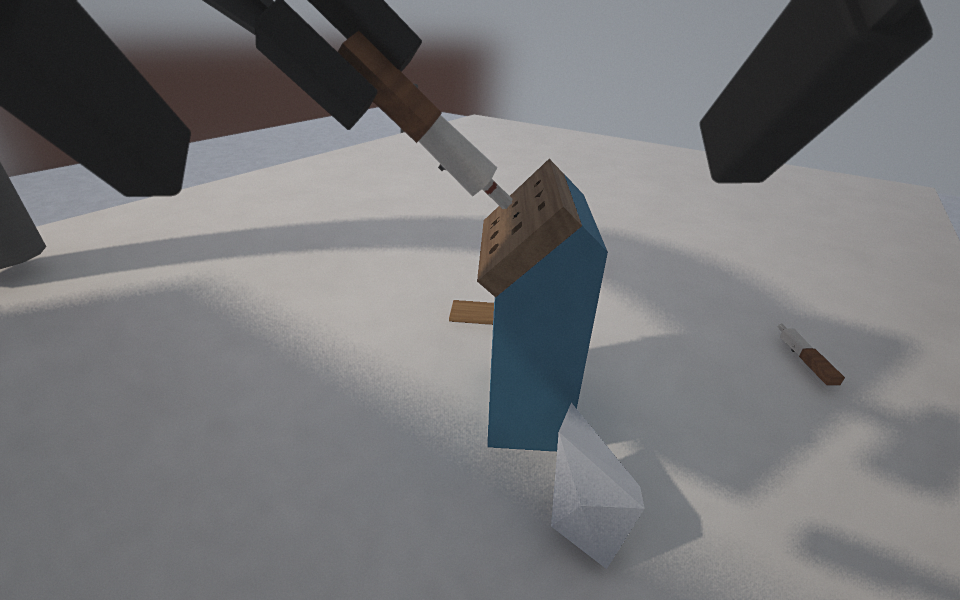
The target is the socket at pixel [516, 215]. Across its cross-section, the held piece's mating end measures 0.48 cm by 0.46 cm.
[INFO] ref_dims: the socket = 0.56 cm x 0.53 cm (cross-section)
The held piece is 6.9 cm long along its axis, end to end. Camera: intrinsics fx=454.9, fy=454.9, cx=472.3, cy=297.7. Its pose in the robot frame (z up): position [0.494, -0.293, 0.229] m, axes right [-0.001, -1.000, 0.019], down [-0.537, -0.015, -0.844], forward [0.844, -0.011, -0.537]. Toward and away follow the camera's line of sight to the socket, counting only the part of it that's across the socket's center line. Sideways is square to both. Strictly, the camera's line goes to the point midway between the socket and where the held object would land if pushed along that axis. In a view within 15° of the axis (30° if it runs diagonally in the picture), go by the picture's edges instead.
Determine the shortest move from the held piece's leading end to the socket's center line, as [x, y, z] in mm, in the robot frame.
[76.7, 9.2, -15.3]
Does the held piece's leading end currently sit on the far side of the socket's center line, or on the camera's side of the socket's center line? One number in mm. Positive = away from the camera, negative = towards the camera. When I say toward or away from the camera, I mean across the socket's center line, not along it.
-78.8
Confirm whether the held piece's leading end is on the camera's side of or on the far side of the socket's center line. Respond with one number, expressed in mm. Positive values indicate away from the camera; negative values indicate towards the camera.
-78.8
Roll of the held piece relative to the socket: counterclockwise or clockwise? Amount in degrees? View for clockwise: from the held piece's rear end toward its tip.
Can't tell exactly from this view: probably between 44° clockwise and 11° clockwise. I'd look again from closer, or from another side.
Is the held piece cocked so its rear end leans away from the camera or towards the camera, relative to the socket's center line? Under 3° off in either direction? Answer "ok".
ok
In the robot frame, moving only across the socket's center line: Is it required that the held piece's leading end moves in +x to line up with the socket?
yes
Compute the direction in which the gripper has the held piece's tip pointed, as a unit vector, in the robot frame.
[-0.05, -0.73, -0.68]
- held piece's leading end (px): (508, 204)
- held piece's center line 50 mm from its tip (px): (395, 95)
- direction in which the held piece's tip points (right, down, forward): [0.72, 0.61, 0.33]
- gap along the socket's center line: 27.9 mm
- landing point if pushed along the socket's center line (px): (561, 256)
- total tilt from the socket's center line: 0°
